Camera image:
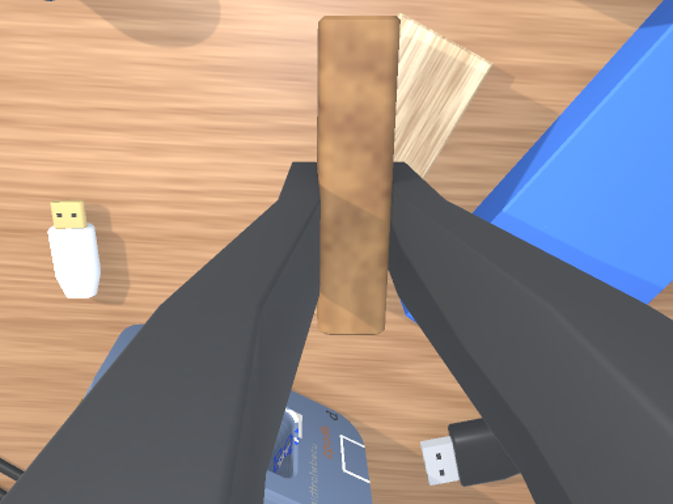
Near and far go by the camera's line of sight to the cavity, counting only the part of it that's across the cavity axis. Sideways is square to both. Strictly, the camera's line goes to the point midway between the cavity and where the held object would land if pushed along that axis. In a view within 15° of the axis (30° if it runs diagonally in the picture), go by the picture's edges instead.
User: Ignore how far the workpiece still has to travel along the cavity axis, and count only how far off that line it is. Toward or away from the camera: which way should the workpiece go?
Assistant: Away from the camera
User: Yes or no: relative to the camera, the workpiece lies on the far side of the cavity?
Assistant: No
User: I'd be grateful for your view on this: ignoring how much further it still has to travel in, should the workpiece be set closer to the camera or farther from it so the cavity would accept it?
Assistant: farther
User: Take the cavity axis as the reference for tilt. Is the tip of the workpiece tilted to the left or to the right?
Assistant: The tip is tilted to the right.
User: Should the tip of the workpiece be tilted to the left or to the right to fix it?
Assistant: The tip should be tilted to the left.
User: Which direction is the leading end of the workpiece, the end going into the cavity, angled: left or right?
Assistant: right
